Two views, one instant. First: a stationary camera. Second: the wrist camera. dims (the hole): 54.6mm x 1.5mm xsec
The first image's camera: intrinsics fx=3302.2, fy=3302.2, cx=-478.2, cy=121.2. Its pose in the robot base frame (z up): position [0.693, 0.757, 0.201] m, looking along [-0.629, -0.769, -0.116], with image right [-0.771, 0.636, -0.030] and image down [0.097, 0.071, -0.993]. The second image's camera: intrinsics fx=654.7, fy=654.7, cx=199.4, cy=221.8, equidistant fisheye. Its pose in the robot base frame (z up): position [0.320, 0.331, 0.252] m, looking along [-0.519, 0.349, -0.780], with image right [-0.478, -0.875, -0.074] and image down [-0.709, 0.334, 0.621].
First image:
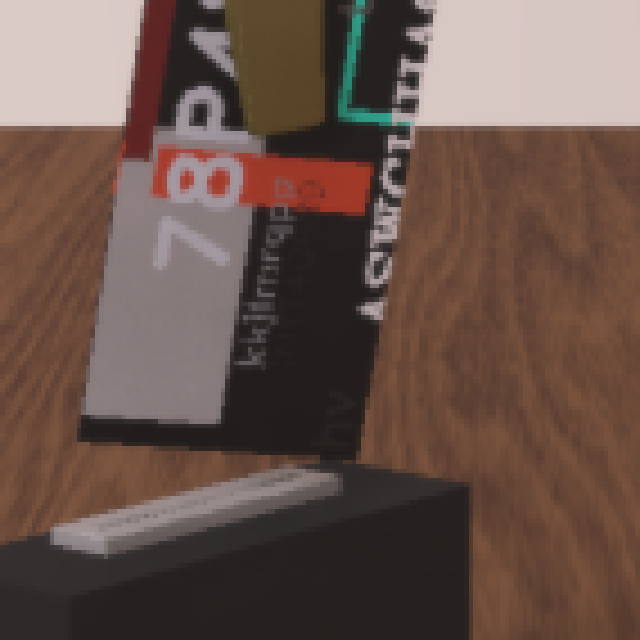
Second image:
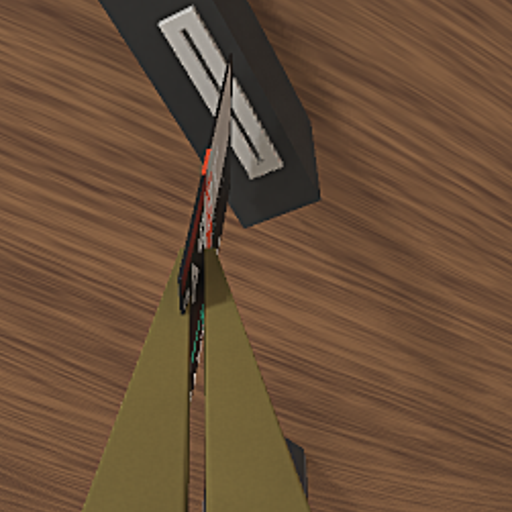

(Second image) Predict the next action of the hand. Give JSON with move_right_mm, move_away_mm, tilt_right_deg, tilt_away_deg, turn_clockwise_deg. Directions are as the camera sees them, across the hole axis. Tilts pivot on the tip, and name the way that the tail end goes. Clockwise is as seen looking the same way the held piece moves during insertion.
{"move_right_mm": -2.6, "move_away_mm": -4.3, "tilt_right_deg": 4, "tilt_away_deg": -8, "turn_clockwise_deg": -28}
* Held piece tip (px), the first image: [217, 451]
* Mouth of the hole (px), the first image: [200, 500]
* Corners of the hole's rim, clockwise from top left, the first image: [98, 525], [289, 475], [295, 476], [105, 526]
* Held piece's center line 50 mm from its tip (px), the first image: [262, 179]
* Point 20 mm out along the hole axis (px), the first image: [199, 390]
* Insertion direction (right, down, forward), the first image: [0.03, 0.99, 0.12]
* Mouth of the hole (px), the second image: [224, 99]
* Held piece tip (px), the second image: [230, 123]
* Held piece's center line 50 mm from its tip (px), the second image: [207, 238]
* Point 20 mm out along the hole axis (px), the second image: [221, 130]
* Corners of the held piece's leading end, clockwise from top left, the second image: [229, 56], [232, 56], [230, 182], [228, 182]
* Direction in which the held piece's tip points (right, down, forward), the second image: [0.15, -0.72, 0.68]
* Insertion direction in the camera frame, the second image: [0.07, -0.62, 0.78]
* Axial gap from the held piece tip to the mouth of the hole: 8 mm
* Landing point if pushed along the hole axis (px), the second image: [231, 111]
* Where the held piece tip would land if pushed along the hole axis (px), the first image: [218, 495]
